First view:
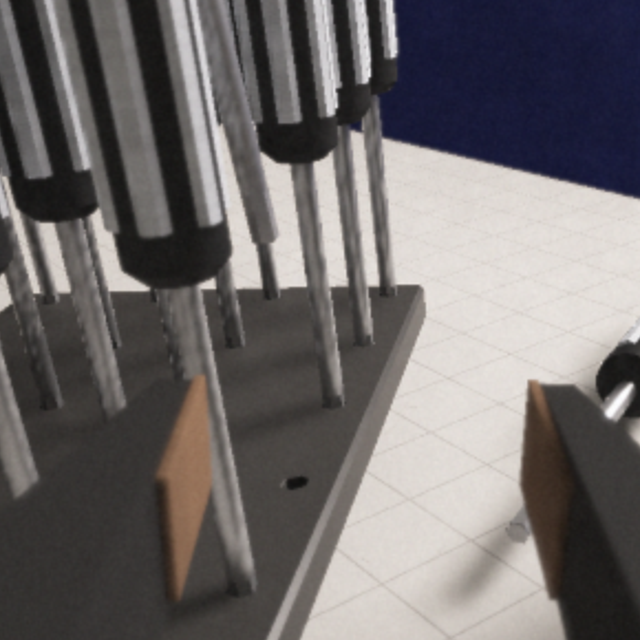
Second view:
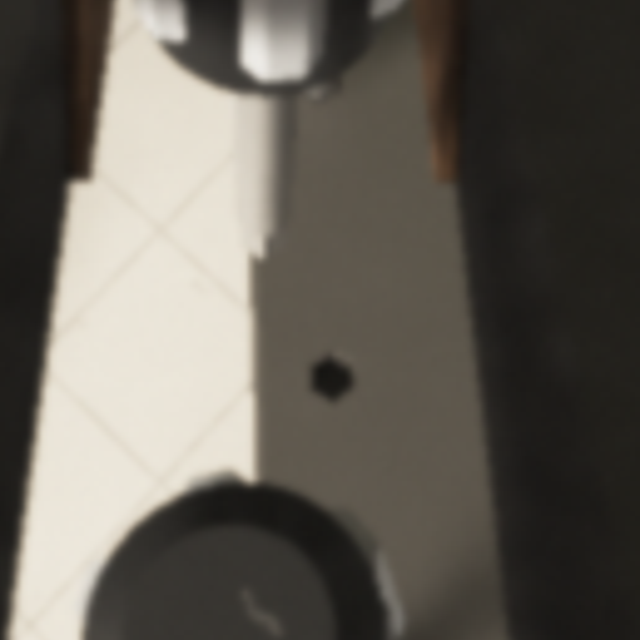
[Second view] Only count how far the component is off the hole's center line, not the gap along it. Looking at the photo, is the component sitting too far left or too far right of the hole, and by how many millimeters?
Too far left, 4.0 mm
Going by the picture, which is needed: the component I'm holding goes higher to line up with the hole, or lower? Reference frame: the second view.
lower
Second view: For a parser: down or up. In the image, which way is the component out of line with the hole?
up
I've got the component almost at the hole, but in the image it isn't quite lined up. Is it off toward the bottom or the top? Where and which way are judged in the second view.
top
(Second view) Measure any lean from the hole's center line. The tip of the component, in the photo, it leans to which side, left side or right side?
left
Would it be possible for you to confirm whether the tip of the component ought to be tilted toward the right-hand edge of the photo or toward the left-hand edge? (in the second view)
It ought to be tilted toward the right-hand edge.
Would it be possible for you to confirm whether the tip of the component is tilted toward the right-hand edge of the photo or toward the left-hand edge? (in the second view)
It is tilted toward the left-hand edge.
